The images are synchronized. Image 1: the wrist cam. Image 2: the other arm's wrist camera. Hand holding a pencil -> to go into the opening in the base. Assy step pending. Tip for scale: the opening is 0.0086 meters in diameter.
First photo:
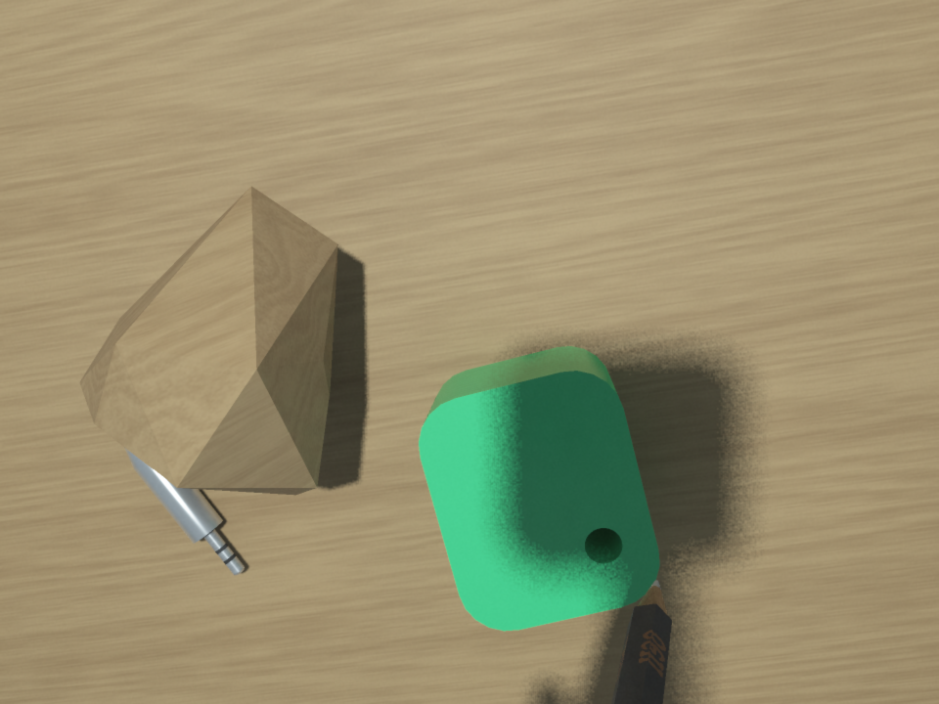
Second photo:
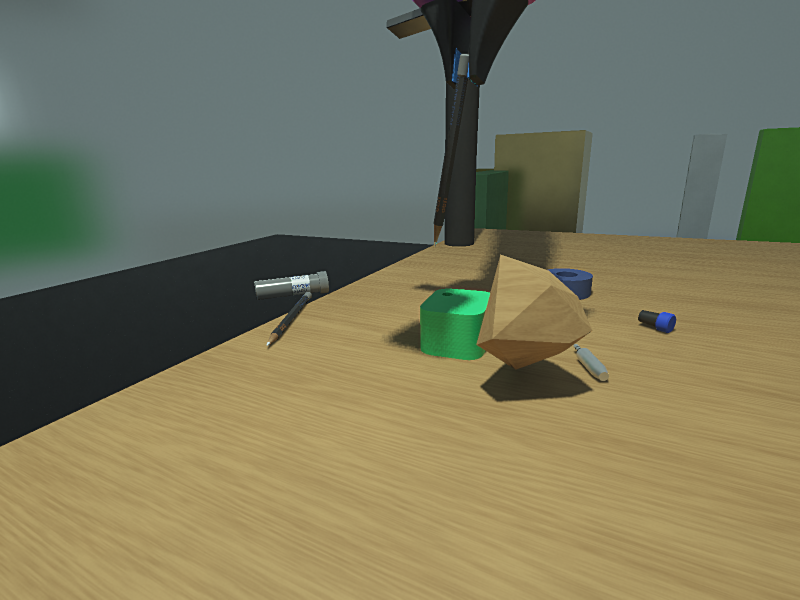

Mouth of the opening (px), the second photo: (447, 294)
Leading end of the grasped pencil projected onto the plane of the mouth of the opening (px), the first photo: (634, 513)
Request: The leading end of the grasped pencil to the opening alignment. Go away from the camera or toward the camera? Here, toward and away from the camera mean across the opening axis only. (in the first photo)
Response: Away
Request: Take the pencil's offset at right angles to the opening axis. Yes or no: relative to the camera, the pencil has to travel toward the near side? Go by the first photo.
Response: No
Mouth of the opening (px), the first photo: (603, 545)
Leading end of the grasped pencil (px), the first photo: (656, 582)
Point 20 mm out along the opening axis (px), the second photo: (447, 269)
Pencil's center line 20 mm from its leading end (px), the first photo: (648, 629)
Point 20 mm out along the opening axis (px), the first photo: (610, 581)
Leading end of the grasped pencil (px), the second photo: (434, 247)
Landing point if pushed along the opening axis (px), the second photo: (434, 295)
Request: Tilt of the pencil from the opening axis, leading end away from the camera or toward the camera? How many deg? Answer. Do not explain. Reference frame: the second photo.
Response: 6 deg away
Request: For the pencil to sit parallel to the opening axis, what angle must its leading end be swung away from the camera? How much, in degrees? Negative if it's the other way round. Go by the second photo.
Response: -6
